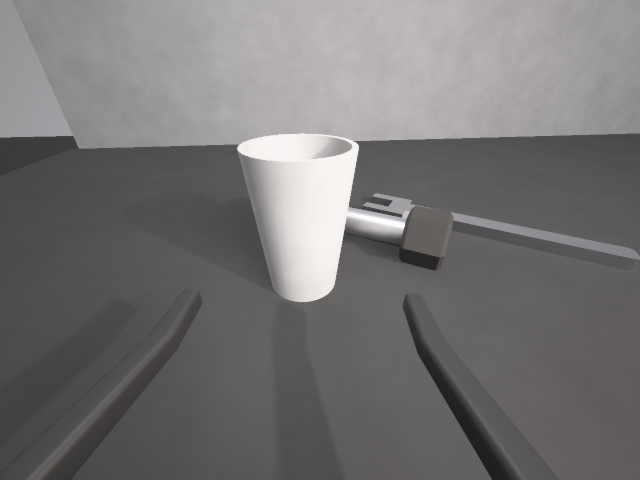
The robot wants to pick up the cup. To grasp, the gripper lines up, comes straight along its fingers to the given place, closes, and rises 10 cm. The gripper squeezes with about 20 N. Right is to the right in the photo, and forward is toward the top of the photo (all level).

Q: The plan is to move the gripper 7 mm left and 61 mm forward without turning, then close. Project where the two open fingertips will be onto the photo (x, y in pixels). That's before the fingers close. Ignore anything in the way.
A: (226, 230) and (367, 232)

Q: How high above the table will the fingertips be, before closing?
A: 47 mm

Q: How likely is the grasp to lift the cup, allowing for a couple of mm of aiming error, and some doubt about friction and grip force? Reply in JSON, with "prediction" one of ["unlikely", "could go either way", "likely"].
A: {"prediction": "could go either way"}

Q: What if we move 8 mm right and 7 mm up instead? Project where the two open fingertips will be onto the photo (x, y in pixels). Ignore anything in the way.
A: (216, 285) and (425, 289)

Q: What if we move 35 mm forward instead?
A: (224, 253) and (386, 255)

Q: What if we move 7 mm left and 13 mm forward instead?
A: (197, 278) and (382, 281)

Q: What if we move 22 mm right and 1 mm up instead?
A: (249, 295) and (453, 299)
